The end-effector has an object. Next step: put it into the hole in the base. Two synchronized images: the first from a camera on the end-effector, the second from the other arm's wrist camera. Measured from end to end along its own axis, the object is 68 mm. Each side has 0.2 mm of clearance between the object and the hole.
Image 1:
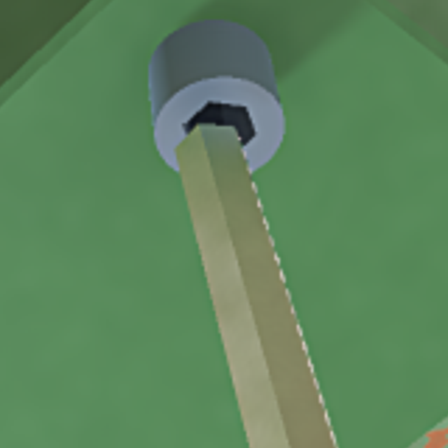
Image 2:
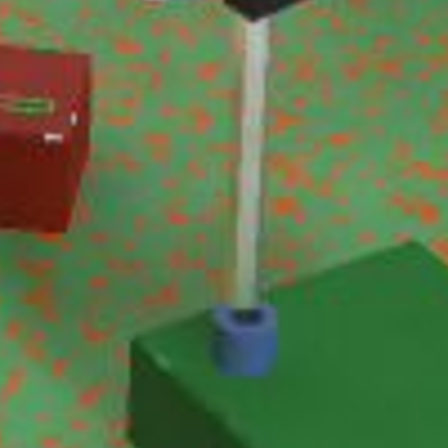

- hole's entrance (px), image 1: x=219, y=130
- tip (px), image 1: x=209, y=149
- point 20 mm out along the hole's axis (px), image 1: x=249, y=312
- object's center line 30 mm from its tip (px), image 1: x=290, y=433
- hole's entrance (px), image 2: x=245, y=315
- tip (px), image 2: x=241, y=302
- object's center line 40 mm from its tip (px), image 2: x=253, y=47
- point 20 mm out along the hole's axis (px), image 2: x=257, y=201
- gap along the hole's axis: 3.1 mm
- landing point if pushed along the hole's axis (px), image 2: x=240, y=318
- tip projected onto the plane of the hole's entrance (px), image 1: x=205, y=124
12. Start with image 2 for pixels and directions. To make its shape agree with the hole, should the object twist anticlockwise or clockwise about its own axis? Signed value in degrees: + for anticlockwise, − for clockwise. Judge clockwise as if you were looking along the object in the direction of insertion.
-1
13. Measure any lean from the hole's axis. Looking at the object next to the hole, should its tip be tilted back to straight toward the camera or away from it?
Its tip should be tilted back away from the camera.
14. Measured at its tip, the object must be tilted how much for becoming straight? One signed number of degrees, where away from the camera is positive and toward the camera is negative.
+4°
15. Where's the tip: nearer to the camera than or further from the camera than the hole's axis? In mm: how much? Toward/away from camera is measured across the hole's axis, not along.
nearer, 1.0 mm
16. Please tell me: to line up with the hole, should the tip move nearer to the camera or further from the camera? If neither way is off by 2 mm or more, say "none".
none
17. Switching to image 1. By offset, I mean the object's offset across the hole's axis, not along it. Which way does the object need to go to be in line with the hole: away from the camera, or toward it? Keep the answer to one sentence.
It needs to go away from the camera.
